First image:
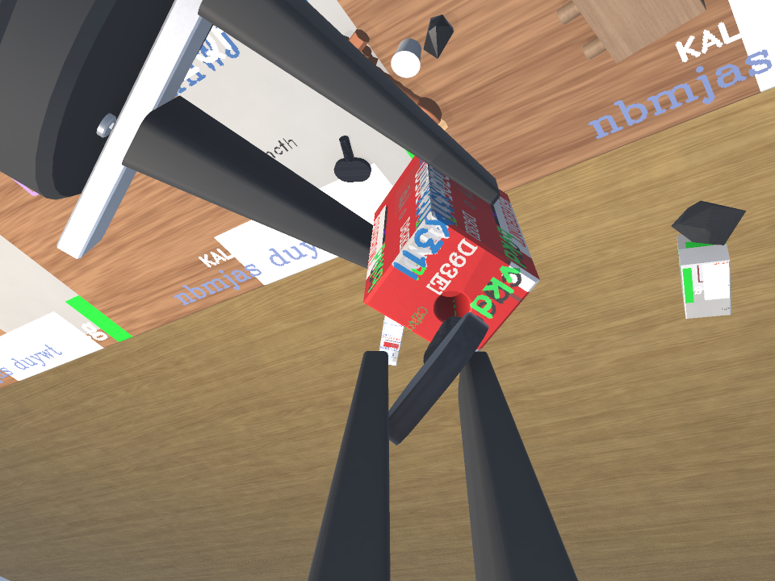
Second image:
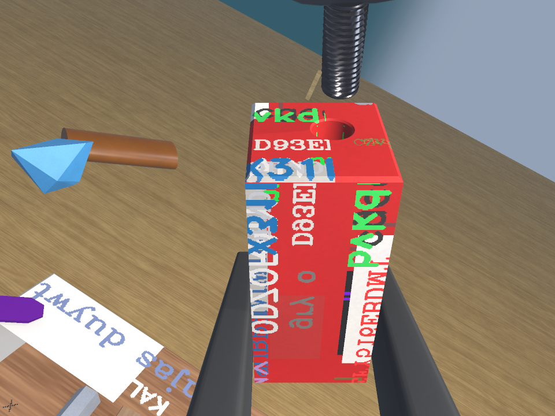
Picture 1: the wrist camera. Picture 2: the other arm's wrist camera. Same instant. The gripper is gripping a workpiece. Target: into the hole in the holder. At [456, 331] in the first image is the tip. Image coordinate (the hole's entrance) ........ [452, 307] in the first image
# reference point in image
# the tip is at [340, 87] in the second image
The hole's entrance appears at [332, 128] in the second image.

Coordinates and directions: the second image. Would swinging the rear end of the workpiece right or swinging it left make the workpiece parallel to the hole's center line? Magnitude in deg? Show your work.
Tip at [340, 87]
10 mm back along its center line: [344, 31]
If it were straight, that would be at [345, 21]
The difference has a component of 0.4 px left
At about 7.14 px/mm, that's 0.4 / 7.14 = 0.1 mm
Its rear end leans asin(0.1 / 10) = 1° that way, so its tip points right
=> right, 1°
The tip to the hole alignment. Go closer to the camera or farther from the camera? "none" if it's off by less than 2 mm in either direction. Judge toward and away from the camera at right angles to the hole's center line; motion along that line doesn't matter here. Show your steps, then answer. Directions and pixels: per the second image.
The second image: tip at [340, 87], hole at [332, 128]
The first image: tip at [456, 331], hole at [452, 307]
Let g be the gap along the axis, d the offset away from the second image's camera, and s the offset to the right in the second image
s ≈ 0.7 mm
In the second image it looks 6.4 mm out along the axis: 0.88 g + 0.48 d = 6.4
In the first image it looks 0.2 mm across the axis (right is positive): 0.66 d - 0.75 s = 0.2
Solving: g = 6.7 mm, d = 1.1 mm
=> none
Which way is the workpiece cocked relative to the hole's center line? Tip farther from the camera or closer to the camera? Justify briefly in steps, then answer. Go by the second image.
If it were straight, the workpiece would be seen about 66° from end-on
It's seen about 49° from end-on
Its rear end leans 66 - 49 = 17° closer to the camera, so its tip points farther from the camera
=> farther
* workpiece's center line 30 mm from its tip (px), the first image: [422, 396]
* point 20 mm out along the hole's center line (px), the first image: [459, 365]
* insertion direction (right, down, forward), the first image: [0.03, -0.45, 0.89]
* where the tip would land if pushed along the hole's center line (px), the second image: [336, 125]
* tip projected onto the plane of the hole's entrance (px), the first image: [454, 313]
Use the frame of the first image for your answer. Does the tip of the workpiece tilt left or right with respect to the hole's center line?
right
